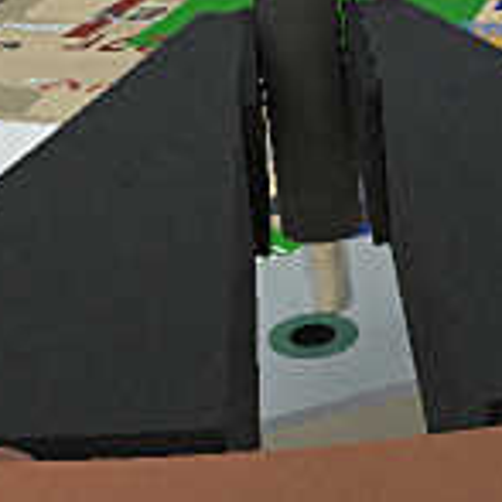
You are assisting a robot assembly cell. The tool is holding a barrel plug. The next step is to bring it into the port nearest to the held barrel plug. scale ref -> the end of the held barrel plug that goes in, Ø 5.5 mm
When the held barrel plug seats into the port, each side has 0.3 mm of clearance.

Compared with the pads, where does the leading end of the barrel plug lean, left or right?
right
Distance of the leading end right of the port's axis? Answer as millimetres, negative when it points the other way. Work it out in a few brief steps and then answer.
Leading end at [331, 306], port at [313, 335]
Gap along the axis ≈ 8.0 mm
Pushed straight in, it lands at [336, 362]
Its miss has a component of 20.9 px right
Scale that way ≈ 8.08 px/mm
Offset = 20.9 / 8.08 = 2.6 mm
Answer: 2.6
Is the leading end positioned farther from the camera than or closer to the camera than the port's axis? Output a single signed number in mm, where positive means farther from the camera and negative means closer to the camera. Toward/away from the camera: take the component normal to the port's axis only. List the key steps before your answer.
Leading end at [331, 306], port at [313, 335]
Gap along the axis ≈ 8.0 mm
Pushed straight in, it lands at [336, 362]
Its miss has a component of 29.0 px closer to the camera
Scale that way ≈ 4.03 px/mm
Offset = 29.0 / 4.03 = 7.2 mm
Answer: -7.2
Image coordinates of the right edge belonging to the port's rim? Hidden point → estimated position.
[337, 333]
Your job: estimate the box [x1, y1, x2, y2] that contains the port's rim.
[289, 323, 337, 347]
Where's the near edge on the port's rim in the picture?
[314, 347]
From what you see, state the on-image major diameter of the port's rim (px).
48 px
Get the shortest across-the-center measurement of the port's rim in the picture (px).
24 px
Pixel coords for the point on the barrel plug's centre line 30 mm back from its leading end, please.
[304, 75]
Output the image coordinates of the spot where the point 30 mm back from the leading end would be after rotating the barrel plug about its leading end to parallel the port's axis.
[308, 76]
